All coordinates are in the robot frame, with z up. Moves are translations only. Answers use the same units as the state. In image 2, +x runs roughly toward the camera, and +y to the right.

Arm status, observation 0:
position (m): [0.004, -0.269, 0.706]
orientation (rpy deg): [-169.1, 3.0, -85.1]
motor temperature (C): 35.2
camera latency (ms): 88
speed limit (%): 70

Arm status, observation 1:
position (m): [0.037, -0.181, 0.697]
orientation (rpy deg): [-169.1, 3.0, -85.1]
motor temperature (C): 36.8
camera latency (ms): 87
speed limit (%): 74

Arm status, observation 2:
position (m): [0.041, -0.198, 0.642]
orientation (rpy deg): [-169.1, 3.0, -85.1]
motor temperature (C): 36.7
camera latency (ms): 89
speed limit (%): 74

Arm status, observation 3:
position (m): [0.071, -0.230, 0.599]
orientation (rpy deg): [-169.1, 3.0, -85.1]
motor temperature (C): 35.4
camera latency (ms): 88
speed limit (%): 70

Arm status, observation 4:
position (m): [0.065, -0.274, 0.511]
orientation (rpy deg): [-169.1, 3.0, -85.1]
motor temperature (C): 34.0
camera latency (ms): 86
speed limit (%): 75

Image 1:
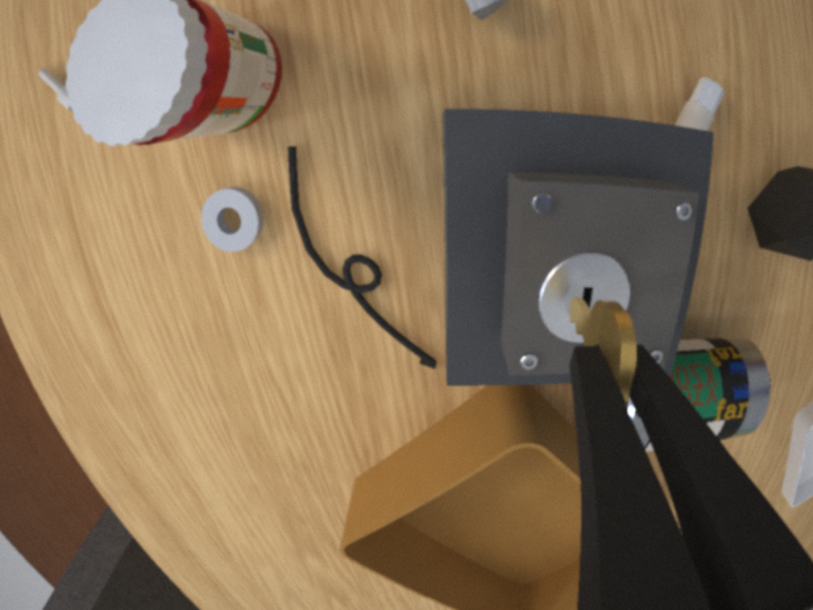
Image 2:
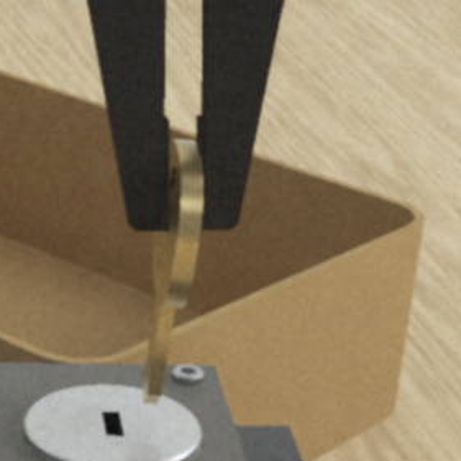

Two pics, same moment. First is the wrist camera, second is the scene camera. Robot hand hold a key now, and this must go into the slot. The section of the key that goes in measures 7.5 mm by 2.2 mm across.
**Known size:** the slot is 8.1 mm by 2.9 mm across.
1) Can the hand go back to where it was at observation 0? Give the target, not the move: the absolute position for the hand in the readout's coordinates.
[0.004, -0.269, 0.706]
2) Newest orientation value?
[-169.1, 3.0, -85.1]
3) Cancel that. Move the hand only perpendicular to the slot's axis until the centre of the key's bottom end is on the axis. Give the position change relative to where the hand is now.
[0.000, -0.005, 0.000]
